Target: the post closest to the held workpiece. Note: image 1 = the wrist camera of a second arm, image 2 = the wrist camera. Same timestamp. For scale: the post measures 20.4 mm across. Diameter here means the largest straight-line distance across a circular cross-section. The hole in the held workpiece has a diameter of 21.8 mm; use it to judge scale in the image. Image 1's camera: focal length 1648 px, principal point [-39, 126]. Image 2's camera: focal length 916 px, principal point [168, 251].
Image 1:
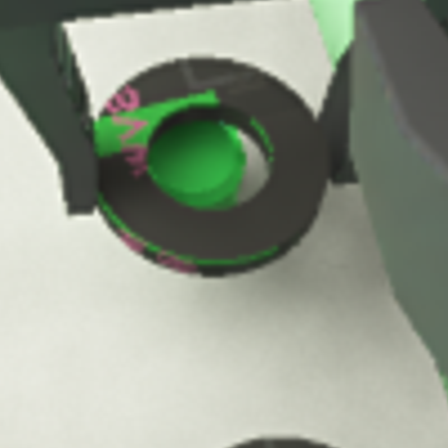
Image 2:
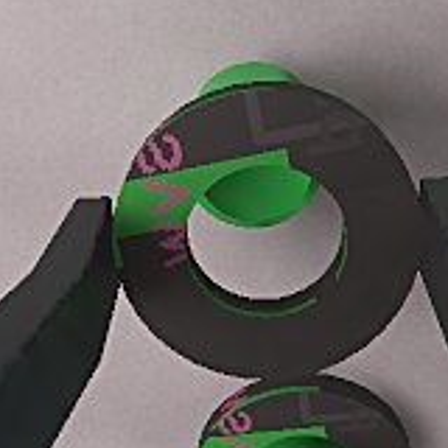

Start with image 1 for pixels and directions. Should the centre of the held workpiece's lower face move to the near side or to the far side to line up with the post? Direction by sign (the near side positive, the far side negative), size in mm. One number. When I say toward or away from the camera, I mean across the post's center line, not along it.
-6.1

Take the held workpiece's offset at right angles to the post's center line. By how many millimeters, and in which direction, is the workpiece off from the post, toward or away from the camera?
6.1 mm toward the camera

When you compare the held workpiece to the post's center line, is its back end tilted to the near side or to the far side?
far side

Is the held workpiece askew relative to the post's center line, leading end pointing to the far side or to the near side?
near side
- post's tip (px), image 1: [190, 151]
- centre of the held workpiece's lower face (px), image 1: [205, 173]
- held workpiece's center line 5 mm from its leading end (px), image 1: [208, 158]
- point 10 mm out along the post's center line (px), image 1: [195, 126]
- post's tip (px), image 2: [253, 169]
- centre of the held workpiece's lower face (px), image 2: [264, 228]
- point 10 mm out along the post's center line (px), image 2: [254, 197]
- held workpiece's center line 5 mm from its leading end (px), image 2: [265, 240]
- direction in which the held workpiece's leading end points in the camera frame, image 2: [0.08, -0.36, 0.93]
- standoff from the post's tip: 5.1 mm
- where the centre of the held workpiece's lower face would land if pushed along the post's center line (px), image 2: [263, 213]
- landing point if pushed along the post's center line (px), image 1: [203, 185]

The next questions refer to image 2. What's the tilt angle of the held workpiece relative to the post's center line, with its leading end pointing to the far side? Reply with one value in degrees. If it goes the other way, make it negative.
5.5

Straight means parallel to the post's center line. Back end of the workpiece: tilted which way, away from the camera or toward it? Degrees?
Toward the camera, 5.5°
